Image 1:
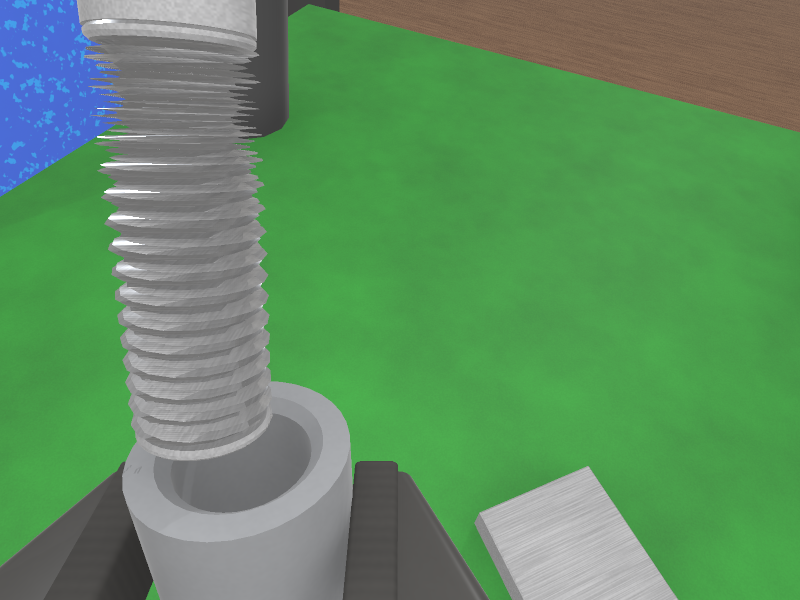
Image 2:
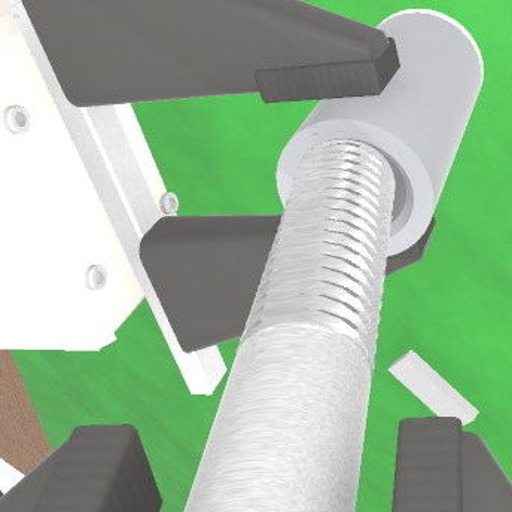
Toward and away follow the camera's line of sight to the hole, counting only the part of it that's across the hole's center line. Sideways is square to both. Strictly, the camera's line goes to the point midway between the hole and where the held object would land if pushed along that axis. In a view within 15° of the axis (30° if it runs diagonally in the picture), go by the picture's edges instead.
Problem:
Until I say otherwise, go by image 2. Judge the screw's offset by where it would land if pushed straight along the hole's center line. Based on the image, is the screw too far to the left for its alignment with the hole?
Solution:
Yes
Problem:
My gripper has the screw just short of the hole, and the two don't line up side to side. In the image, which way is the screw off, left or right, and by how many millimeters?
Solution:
Left, 2.0 mm
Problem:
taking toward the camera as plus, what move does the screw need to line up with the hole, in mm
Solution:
-3.5 mm
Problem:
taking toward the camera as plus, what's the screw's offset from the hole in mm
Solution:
+3.5 mm
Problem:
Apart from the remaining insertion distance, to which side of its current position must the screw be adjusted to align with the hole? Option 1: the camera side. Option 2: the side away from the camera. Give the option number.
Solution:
2
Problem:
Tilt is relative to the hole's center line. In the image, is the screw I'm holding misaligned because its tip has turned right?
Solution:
No
